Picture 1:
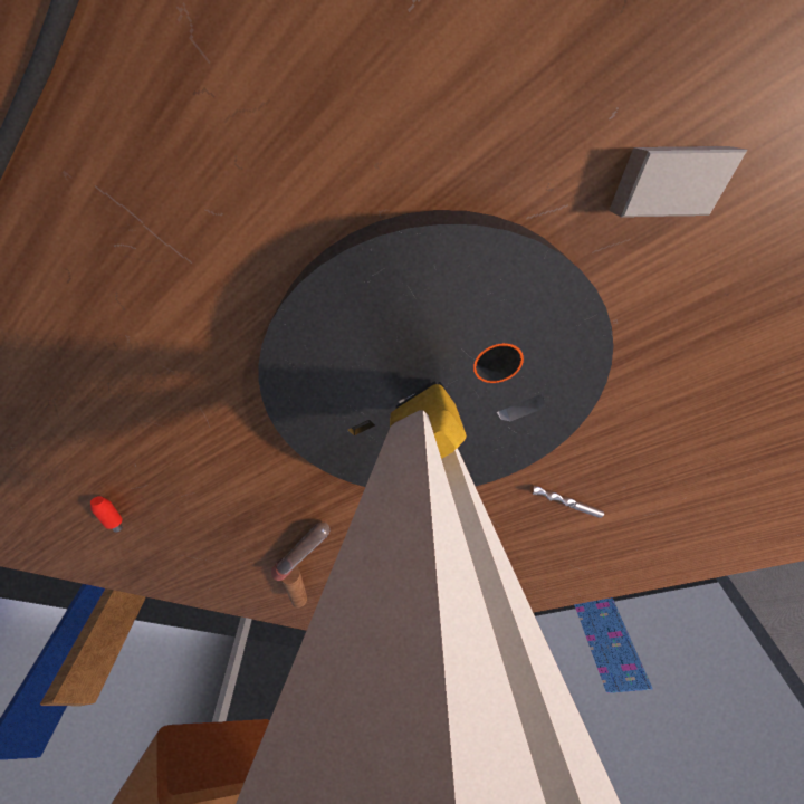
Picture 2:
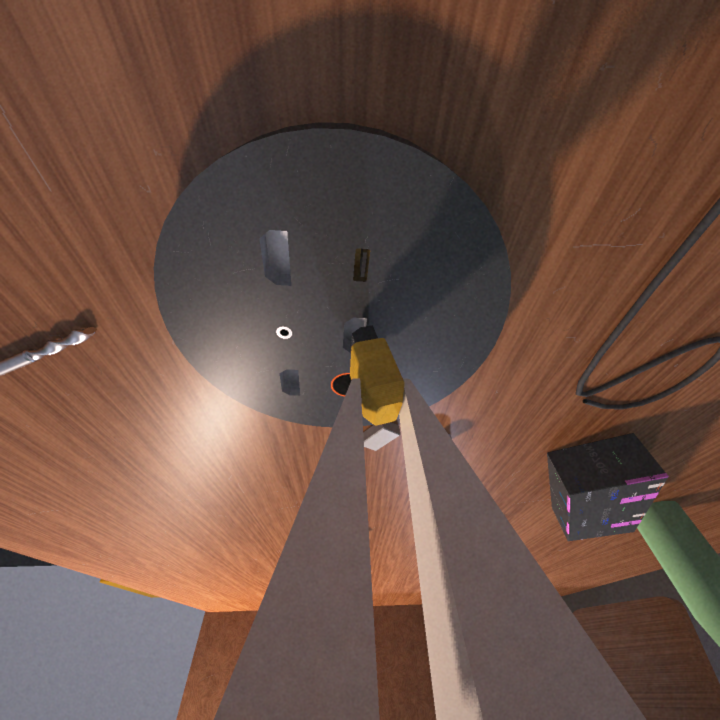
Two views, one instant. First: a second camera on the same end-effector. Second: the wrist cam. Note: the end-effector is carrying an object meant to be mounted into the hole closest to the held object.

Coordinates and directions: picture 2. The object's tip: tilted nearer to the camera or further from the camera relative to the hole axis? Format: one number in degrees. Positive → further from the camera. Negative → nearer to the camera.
-10
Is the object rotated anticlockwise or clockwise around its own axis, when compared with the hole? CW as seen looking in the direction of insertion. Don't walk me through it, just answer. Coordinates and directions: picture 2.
anticlockwise
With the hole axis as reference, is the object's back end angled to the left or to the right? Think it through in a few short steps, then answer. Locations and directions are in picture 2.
Tip at (360, 341)
30 mm back along its center line: (382, 400)
If it were straight, that would be at (363, 395)
The difference has a component of 19.4 px to the right
At about 2.67 px/mm, that's 19.4 / 2.67 = 7.3 mm
Its back end leans asin(7.3 / 30) = 14° that way, so its tip points to the left
Final answer: right
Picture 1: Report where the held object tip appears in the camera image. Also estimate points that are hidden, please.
(421, 400)
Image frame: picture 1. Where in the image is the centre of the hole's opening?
(424, 398)
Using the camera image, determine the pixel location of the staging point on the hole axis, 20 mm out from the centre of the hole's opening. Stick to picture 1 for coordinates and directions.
(428, 434)
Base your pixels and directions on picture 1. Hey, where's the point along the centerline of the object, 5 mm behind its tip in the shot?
(422, 406)
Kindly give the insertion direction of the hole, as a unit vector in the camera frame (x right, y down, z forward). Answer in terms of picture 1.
[-0.03, -0.70, 0.72]
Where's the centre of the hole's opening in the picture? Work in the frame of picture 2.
(354, 336)
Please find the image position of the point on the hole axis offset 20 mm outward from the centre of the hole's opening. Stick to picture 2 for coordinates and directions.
(354, 368)
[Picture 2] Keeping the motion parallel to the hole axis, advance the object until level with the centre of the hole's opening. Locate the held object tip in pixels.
(360, 336)
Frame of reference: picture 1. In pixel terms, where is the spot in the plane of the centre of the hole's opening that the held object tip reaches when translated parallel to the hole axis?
(420, 394)
